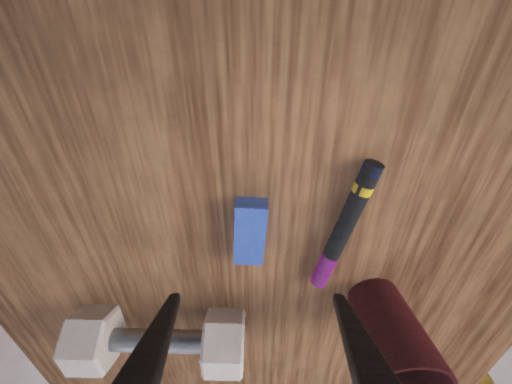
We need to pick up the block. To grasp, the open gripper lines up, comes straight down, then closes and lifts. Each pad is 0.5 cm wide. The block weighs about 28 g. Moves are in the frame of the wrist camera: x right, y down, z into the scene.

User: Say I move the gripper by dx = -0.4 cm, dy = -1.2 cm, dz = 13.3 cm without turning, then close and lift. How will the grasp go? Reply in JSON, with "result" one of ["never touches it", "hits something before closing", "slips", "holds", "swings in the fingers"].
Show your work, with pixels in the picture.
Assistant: Open fingertips: (215, 228) and (289, 228)
Their height above the table: 1.1 cm
Way in: clear.
The fingers overlap it by 0.6 cm from their tips.
Width at the pads: 2.7 cm
Once gripped, the pads press on it head-on.
Weight: about 28 g
Center of mass: (249, 232), 0.7 cm horizontally from the middle of where it's gripped
The pads can hold that.
Answer: {"result": "holds"}

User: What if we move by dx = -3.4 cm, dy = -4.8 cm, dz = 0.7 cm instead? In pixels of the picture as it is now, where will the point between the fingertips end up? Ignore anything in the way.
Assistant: (180, 183)

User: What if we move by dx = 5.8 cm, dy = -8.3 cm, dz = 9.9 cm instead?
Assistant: (332, 141)
